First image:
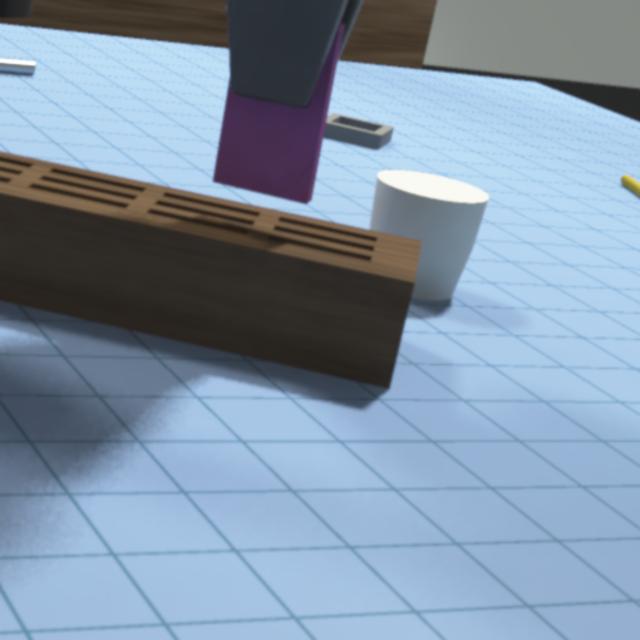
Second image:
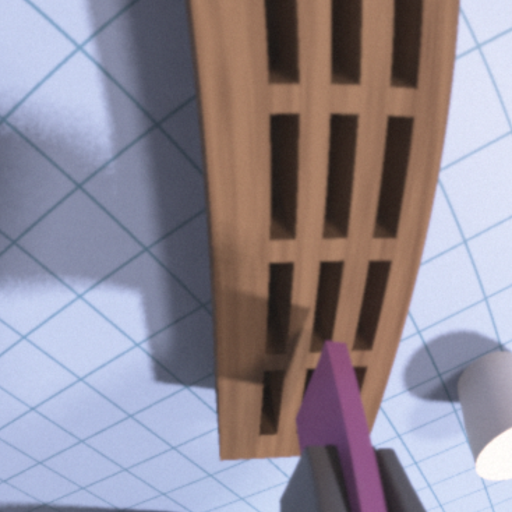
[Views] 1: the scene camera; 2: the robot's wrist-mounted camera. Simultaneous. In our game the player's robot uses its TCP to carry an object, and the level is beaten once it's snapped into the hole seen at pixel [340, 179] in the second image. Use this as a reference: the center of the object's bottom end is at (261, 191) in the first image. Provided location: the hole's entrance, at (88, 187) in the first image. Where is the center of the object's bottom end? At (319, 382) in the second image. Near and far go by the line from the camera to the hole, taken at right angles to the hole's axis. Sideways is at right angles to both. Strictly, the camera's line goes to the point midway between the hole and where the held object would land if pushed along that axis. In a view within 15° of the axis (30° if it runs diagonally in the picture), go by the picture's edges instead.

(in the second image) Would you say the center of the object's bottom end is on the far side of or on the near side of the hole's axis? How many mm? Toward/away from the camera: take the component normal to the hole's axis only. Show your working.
The second image: tip at (319, 382), hole at (340, 179)
The first image: tip at (261, 191), hole at (88, 187)
Let g be the gap along the axis, d the offset away from the second image's camera, and s the offset to the right in the second image
s ≈ -16.3 mm
In the second image it looks 32.1 mm out along the axis: 0.51 g + 0.84 d + 0.15 s = 32.1
In the first image it looks 5.4 mm out along the axis: 0.97 g + 0.04 d + 0.23 s = 5.4
Solving: g = 7.9 mm, d = 36.3 mm
Answer: 36.3 mm to the far side

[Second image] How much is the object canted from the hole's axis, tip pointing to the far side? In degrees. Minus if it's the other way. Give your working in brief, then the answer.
If it were straight, the object would be seen about 50° from end-on
It's seen about 48° from end-on
Its tail end leans 50 - 48 = 2° to the near side, so its tip points to the far side
Answer: 2

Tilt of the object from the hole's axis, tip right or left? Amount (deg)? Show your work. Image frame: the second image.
Tip at (319, 382)
10 mm back along its center line: (326, 422)
If it were straight, that would be at (328, 422)
The difference has a component of 1.2 px left
At about 5.27 px/mm, that's 1.2 / 5.27 = 0.2 mm
Its tail end leans asin(0.2 / 10) = 1° that way, so its tip points right
Answer: 1° right

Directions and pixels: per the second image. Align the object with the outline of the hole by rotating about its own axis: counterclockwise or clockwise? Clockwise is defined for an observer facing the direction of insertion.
counterclockwise
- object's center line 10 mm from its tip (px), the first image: (269, 148)
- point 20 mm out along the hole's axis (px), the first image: (101, 102)
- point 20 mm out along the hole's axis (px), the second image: (379, 248)
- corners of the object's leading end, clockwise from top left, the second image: (325, 339), (345, 342), (313, 419), (295, 417)
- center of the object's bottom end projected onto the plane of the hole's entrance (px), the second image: (312, 354)
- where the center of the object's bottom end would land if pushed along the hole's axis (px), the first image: (255, 225)
